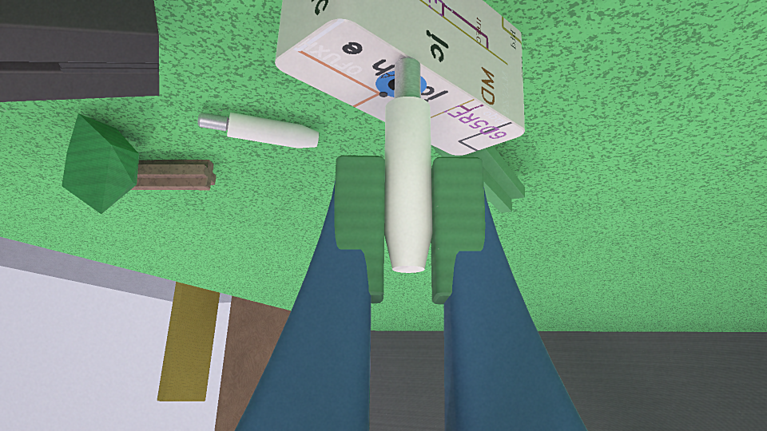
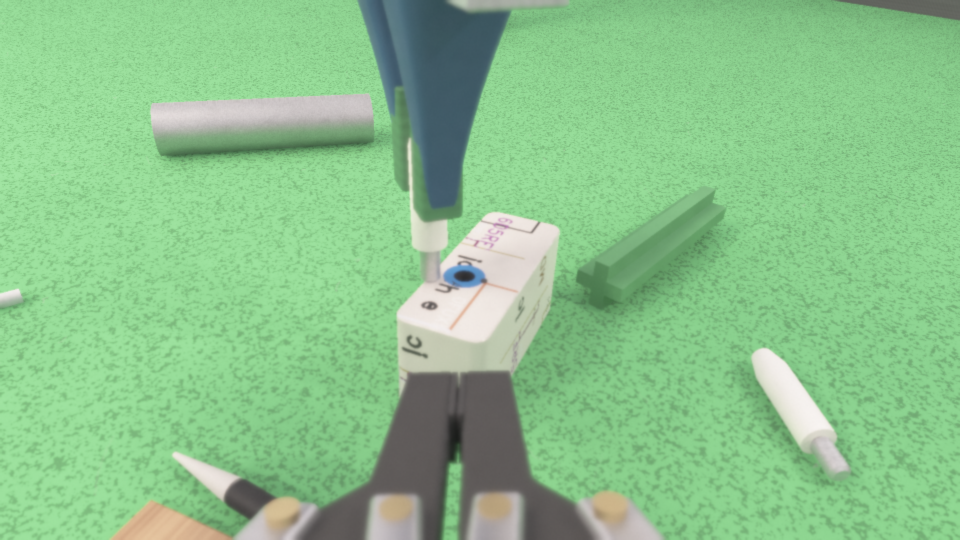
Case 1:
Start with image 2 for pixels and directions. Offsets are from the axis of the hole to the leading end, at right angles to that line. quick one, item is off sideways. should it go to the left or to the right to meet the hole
to the right

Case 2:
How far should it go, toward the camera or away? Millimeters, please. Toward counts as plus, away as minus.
-2.1 mm

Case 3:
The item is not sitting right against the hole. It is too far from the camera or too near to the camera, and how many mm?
Too near to the camera, by 2.1 mm.

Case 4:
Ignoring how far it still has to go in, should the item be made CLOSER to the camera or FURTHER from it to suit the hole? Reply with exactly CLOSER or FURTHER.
FURTHER

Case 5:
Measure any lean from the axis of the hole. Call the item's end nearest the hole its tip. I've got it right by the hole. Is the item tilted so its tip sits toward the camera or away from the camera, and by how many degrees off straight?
Tip toward the camera, 2°

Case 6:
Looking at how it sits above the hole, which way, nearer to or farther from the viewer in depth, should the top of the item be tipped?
Toward the viewer

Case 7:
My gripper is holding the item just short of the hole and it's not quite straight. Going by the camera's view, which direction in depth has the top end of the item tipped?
Away from the camera
